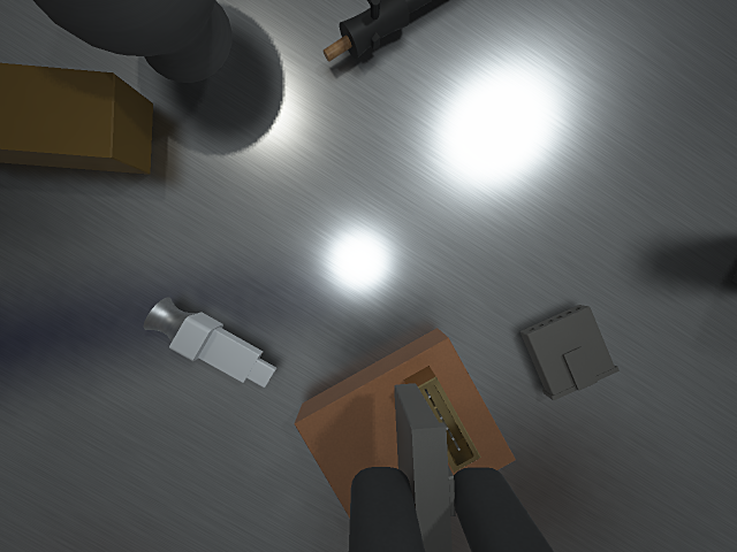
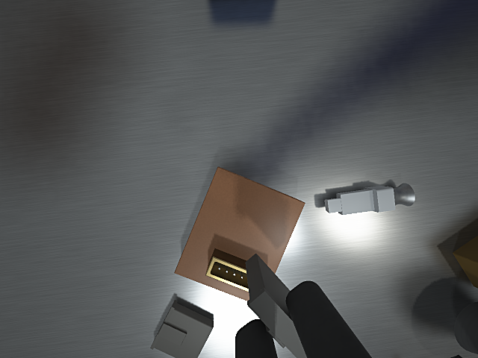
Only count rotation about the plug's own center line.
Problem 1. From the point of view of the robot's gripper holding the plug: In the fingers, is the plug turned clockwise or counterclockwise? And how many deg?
counterclockwise, 4°

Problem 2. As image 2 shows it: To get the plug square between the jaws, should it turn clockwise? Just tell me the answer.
yes

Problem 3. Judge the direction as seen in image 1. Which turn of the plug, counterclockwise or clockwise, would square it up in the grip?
clockwise

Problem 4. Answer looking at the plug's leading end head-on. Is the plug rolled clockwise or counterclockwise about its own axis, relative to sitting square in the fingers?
clockwise
